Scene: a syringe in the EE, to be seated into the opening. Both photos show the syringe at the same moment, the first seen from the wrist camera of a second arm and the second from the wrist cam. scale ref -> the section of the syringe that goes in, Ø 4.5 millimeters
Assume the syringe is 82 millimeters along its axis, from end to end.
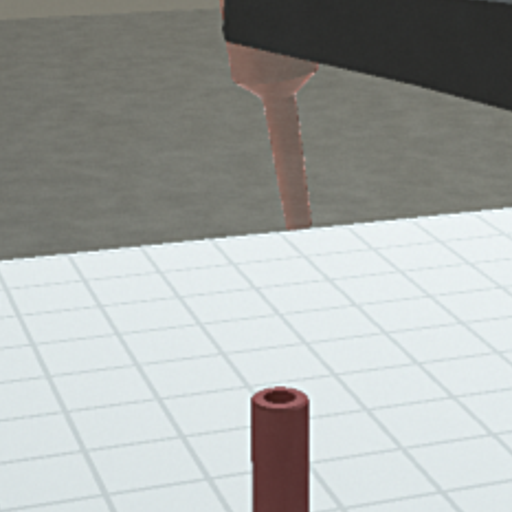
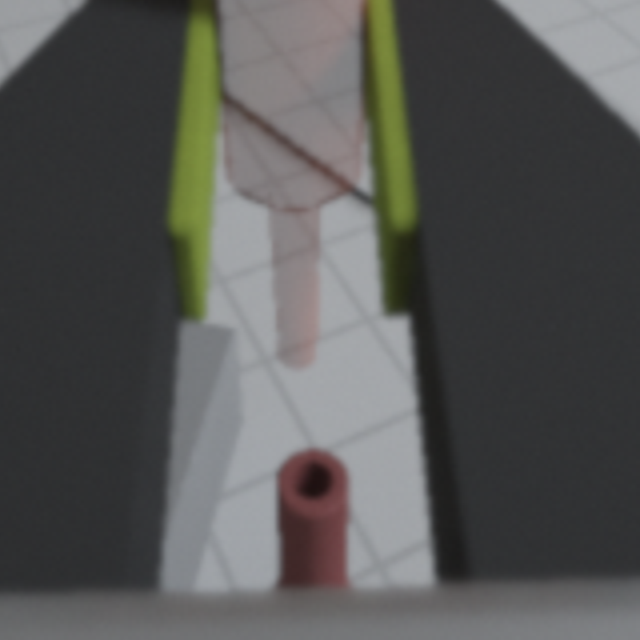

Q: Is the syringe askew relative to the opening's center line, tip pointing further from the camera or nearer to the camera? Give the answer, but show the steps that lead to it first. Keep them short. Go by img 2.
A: If it were straight, the syringe would be seen about 38° from end-on
It's seen about 46° from end-on
Its top leans 46 - 38 = 8° further from the camera, so its tip points nearer to the camera
Answer: Nearer

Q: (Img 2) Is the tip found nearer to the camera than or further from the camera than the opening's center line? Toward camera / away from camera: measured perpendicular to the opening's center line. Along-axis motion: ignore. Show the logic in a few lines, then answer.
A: Img 2: tip at [297, 356], opening at [312, 480]
Img 1: tip at [299, 227], opening at [279, 397]
Let g be the gap along the axis, d the offset away from img 2's camera, and s the offset to the right in img 2
s ≈ -1.5 mm
In img 2 it looks 11.0 mm out along the axis: 0.52 g + 0.85 d + 0.01 s = 11.0
In img 1 it looks 23.2 mm out along the axis: 0.92 g + 0.06 d + 0.4 s = 23.2
Solving: g = 26.1 mm, d = -3.0 mm
Answer: Nearer

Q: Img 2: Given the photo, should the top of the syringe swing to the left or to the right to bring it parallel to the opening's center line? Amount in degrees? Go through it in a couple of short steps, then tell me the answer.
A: Tip at [297, 356]
30 mm back along its center line: [292, 79]
If it were straight, that would be at [294, 110]
The difference has a component of 2.4 px to the left
At about 12.67 px/mm, that's 2.4 / 12.67 = 0.2 mm
Its top leans asin(0.2 / 30) = 0° that way
Answer: 0 degrees
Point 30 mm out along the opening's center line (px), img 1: [277, 196]
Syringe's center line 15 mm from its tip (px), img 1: [282, 120]
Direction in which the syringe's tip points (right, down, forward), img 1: [0.13, 0.93, 0.34]
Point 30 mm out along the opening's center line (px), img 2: [312, 303]
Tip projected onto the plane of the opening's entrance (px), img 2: [299, 506]
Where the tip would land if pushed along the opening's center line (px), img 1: [299, 402]

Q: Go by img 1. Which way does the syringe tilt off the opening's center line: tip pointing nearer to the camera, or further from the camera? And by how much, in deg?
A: 1 degree nearer

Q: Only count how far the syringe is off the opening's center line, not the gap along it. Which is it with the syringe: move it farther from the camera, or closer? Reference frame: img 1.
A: Move it farther from the camera, 1.9 mm.

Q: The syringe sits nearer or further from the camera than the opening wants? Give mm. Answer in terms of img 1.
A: Nearer, 1.9 mm.
